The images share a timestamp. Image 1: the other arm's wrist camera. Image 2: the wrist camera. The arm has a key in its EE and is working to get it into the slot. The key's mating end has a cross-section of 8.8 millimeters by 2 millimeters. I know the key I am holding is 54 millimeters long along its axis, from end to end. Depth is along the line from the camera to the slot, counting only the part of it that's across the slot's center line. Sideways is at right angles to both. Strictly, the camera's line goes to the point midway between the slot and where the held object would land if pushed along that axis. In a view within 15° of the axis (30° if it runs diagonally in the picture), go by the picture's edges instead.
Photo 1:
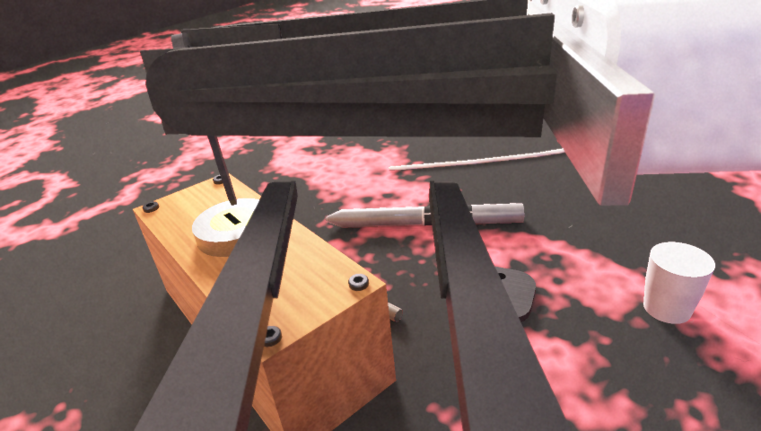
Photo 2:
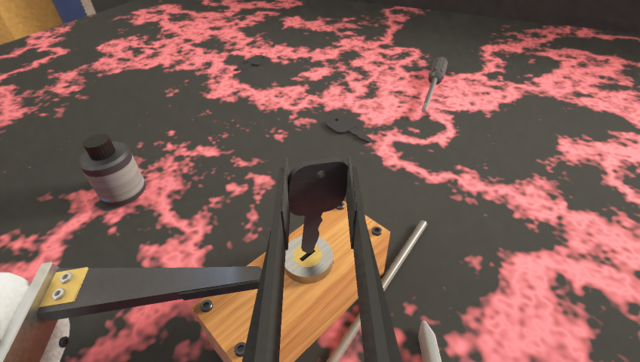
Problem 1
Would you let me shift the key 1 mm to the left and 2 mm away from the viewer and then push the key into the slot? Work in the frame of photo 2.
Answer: No. Tilt the key's upper end 8° to the left and 5° toward the viewer, pivoting on its lower end. Twist it 23° anticlockwise, as seen from its upper end. Then make that move, and slide it straight in.
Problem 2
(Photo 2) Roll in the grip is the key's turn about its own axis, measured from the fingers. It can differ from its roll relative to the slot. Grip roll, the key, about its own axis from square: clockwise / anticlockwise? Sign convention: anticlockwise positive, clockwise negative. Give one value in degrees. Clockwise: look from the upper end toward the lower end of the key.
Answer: 21
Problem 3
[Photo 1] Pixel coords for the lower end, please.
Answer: (234, 204)
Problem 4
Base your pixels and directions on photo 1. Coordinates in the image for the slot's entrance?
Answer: (232, 218)
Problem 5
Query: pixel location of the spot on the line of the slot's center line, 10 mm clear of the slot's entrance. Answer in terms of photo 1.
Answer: (224, 193)
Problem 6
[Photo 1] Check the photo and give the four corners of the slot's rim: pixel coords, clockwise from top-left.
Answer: (222, 215), (229, 212), (241, 222), (235, 225)
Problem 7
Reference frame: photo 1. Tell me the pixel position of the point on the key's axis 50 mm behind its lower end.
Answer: (184, 49)
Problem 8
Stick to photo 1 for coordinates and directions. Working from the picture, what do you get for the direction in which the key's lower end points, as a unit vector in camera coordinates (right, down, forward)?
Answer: [0.18, 0.90, 0.39]
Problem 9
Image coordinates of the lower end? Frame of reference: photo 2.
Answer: (309, 251)
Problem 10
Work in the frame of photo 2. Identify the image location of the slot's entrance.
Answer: (307, 255)
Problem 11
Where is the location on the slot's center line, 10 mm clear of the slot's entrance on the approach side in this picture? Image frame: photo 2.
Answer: (306, 242)
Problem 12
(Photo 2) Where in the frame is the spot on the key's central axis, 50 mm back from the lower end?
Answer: (320, 170)
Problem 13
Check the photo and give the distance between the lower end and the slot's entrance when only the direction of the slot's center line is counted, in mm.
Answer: 5 mm
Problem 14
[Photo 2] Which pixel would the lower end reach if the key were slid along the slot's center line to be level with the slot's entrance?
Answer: (310, 257)
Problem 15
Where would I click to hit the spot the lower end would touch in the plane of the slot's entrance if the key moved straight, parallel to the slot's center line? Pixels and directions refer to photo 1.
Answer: (238, 216)
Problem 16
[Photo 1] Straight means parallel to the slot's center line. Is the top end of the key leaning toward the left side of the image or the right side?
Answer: Left side
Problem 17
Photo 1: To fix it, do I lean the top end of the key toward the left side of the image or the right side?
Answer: Right side
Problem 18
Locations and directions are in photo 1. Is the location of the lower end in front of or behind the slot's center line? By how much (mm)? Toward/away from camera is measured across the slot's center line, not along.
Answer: 0 mm
